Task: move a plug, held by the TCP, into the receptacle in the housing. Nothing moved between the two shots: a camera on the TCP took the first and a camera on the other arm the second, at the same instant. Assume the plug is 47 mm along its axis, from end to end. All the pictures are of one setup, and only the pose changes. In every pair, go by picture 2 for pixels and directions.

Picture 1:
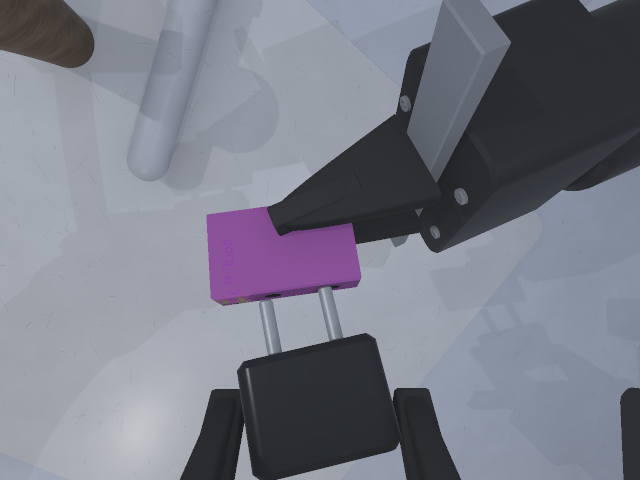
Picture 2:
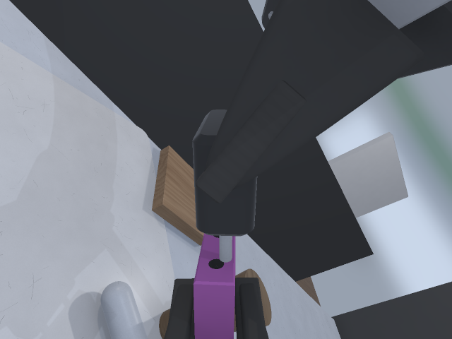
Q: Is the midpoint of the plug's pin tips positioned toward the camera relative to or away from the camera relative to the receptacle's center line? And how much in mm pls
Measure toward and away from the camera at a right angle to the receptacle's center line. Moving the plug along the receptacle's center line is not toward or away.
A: 2 mm away

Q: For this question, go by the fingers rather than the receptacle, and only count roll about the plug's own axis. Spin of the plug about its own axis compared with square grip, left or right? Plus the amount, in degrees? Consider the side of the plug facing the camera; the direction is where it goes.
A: 0.2° left

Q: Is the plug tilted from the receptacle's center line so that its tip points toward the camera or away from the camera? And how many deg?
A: 4.7° away

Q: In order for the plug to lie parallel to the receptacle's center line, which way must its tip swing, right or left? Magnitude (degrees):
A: 0.6° left
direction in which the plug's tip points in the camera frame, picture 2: [0.00, 0.92, 0.39]
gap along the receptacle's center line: 1 mm

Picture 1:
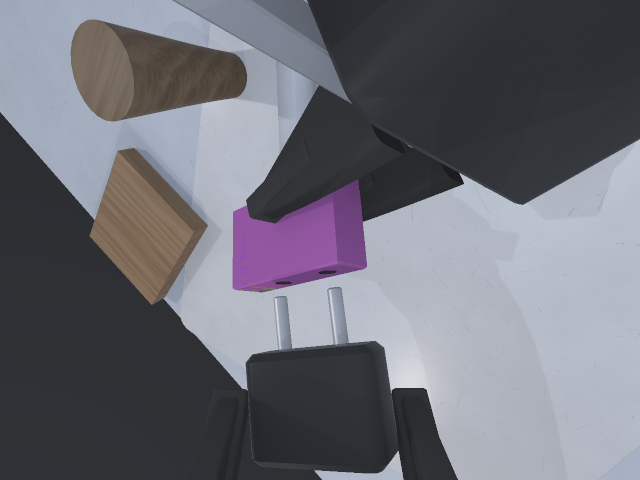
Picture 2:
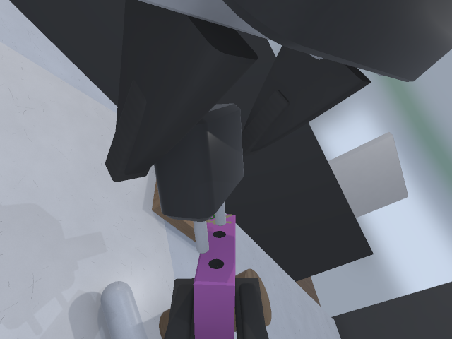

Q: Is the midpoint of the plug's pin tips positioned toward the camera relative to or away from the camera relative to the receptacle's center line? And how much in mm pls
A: 2 mm away

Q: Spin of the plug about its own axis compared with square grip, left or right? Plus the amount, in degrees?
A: 25.5° right

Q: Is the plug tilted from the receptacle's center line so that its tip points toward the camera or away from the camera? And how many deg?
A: 0.5° toward

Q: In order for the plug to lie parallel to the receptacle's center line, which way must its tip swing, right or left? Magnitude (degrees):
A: 5.0° left
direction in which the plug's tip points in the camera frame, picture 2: [0.08, 0.95, 0.30]
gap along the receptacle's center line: 4 mm

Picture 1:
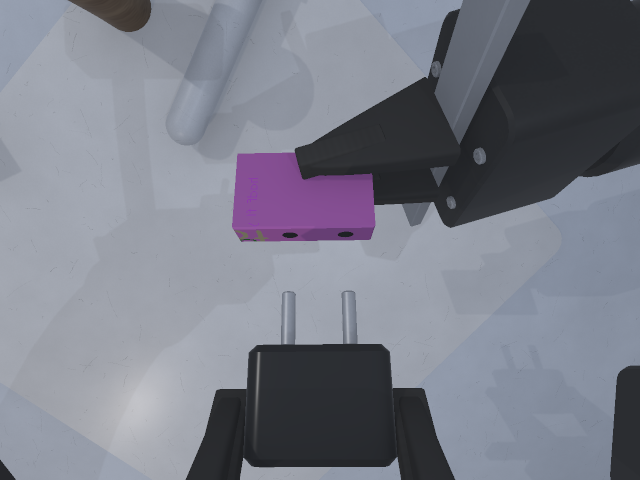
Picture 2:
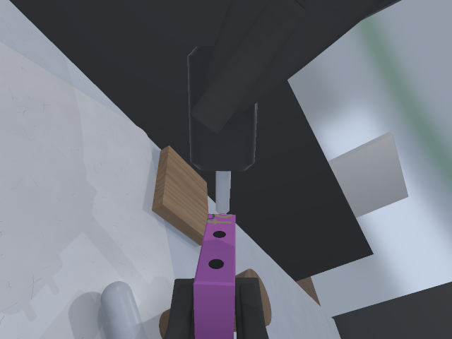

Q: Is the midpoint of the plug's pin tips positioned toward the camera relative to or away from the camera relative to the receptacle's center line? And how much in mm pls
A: 0 mm

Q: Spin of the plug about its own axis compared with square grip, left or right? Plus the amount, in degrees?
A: 0.0°

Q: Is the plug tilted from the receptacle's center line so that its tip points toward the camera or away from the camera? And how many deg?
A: 0.0°

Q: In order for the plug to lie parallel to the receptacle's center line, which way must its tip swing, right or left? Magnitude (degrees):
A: 0.0°
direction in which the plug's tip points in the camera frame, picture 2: [-0.01, 0.95, 0.31]
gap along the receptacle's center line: 20 mm
